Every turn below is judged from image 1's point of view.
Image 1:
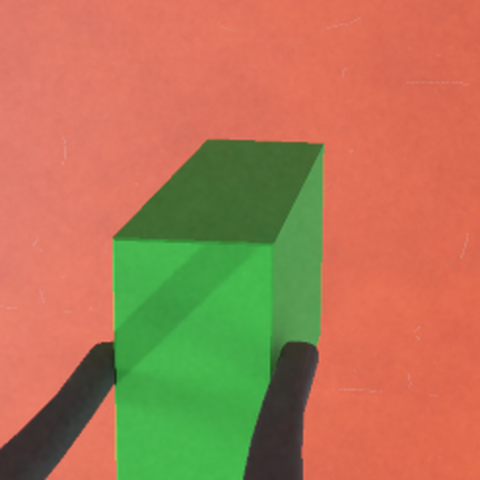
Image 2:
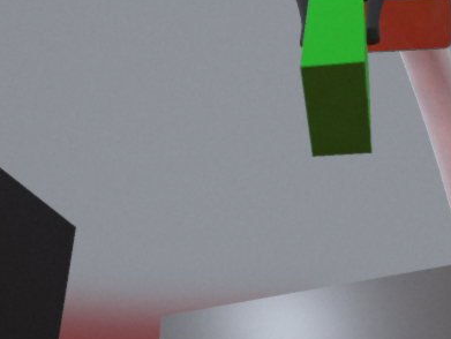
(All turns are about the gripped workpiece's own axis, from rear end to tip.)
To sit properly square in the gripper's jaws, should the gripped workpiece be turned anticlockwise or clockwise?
Anticlockwise

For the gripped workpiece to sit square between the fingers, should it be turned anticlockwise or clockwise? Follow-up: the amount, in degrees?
Anticlockwise, 2°
